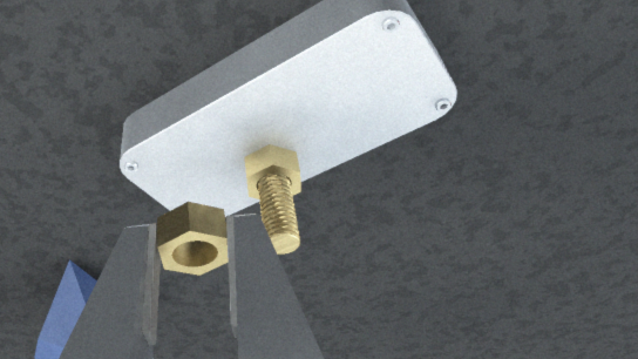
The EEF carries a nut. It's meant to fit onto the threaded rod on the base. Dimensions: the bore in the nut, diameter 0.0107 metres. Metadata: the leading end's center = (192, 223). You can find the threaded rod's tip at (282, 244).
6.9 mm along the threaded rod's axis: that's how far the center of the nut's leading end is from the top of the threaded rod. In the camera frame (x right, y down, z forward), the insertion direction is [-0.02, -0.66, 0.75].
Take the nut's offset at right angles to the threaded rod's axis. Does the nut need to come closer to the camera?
No.

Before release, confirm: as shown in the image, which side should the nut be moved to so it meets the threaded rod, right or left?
Right

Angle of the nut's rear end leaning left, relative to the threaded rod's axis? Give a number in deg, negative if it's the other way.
-3

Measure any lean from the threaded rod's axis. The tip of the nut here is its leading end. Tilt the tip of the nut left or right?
Right

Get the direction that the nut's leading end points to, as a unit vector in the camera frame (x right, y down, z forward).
[-0.06, -0.66, 0.75]

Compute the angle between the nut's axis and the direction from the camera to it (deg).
54

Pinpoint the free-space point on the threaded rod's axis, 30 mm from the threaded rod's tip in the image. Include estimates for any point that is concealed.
(298, 353)

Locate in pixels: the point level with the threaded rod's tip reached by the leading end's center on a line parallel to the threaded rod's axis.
(192, 200)

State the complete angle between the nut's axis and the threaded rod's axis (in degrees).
3
